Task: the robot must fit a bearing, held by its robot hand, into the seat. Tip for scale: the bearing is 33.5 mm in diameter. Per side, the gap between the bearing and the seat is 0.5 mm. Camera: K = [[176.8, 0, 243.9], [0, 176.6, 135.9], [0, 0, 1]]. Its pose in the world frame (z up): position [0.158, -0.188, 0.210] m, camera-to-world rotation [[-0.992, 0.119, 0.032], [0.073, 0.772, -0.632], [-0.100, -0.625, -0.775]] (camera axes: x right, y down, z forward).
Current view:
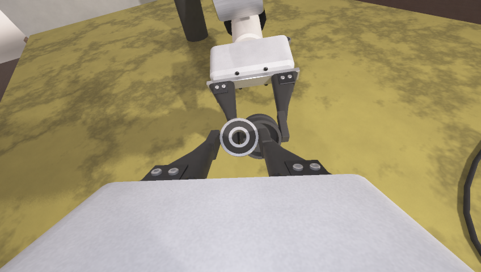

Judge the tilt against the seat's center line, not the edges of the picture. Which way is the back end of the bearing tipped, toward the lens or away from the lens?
Toward the lens

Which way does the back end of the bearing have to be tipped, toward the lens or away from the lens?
Away from the lens

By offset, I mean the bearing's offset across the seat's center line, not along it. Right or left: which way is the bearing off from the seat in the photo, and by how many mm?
Left, 20 mm

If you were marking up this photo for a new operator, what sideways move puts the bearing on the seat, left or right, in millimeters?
Right, 20 mm

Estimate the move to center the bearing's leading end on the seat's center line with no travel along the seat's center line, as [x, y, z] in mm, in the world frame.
[-19.8, 4.1, -6.7]

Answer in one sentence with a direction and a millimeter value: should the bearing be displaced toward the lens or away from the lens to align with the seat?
It should be displaced 8 mm away from the lens.

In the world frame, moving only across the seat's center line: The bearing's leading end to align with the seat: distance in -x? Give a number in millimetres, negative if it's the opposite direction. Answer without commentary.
20
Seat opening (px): [260, 140]
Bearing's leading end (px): [239, 138]
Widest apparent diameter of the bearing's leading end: 37 px
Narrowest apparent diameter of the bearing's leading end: 36 px
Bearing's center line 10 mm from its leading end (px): [239, 137]
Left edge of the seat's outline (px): [243, 142]
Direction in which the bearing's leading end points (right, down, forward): [0.00, 0.14, 0.99]
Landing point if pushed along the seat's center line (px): [239, 135]
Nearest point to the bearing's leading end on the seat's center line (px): [261, 144]
